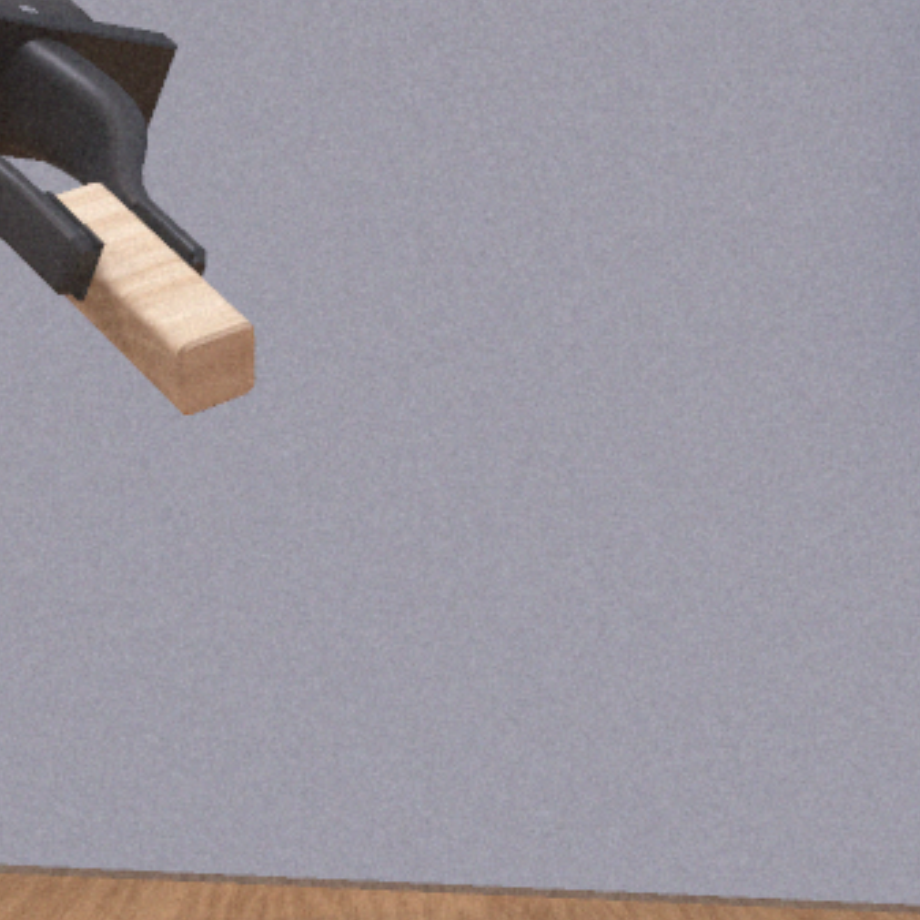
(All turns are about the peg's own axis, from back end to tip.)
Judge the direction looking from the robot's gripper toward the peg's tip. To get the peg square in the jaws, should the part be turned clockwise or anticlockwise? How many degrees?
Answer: 25° anticlockwise
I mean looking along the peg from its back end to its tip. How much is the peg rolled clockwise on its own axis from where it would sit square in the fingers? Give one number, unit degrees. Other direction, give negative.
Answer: 25
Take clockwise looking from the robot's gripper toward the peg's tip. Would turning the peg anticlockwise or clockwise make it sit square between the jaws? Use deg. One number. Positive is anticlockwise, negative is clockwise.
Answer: 25
